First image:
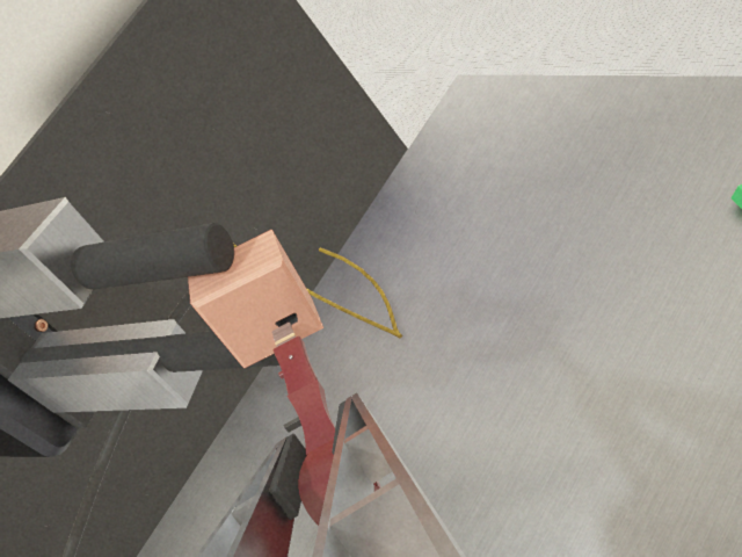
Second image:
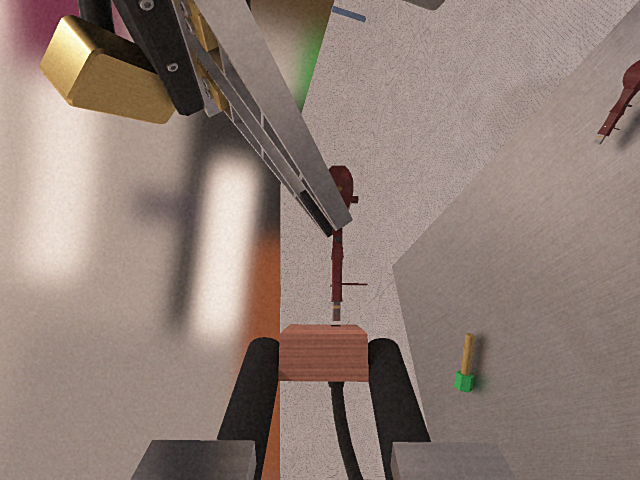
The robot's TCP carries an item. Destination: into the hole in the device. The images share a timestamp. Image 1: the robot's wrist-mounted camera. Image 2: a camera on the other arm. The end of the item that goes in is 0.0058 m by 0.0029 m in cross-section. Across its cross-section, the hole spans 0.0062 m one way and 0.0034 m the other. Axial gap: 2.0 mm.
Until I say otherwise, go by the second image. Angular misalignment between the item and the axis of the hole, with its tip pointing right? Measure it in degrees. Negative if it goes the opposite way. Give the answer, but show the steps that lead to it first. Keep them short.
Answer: Tip at [336, 320]
50 mm back along its center line: [337, 195]
If it were straight, that would be at [335, 194]
The difference has a component of 2.0 px right
At about 2.45 px/mm, that's 2.0 / 2.45 = 0.8 mm
Its back end leans asin(0.8 / 50) = 1° that way, so its tip points left
=> -1

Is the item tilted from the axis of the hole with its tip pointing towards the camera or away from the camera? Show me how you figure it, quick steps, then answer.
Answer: If it were straight, the item would be seen about 86° from end-on
It's seen about 88° from end-on
Its back end leans 88 - 86 = 2° away from the camera, so its tip points towards the camera
=> towards

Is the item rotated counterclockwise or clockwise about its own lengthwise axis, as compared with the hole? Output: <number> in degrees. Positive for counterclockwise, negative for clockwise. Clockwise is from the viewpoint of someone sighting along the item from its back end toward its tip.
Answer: -1

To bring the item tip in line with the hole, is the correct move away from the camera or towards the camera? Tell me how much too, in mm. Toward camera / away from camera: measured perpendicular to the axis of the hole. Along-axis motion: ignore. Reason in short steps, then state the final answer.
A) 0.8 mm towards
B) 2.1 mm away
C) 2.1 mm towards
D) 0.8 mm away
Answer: The second image: tip at [336, 320], hole at [336, 325]
The first image: tip at [282, 329], hole at [287, 321]
Let g be the gap along the axis, d the offset away from the second image's camera, and s the offset to the right in the second image
s ≈ 0.2 mm
In the second image it looks 1.8 mm out along the axis: 1.0 g + 0.08 d = 1.8
In the first image it looks -2.0 mm across the axis (right is positive): 0.99 d + 0.16 s = -2.0
Solving: g = 2.0 mm, d = -2.1 mm
=> B
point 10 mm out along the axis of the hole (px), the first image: [295, 345]
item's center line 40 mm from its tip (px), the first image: [325, 446]
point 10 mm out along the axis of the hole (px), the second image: [335, 299]
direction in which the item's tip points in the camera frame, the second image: [-0.02, 0.98, -0.21]
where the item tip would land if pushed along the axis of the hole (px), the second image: [336, 326]
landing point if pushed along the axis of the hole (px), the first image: [281, 325]

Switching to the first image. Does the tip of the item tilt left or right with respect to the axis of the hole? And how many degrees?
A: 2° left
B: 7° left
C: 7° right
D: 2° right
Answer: A

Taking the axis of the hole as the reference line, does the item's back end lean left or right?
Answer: right

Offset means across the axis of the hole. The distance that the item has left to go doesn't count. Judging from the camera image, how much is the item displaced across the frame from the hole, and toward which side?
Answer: 2.0 mm toward the left

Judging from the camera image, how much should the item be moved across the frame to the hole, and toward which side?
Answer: 2.0 mm toward the right
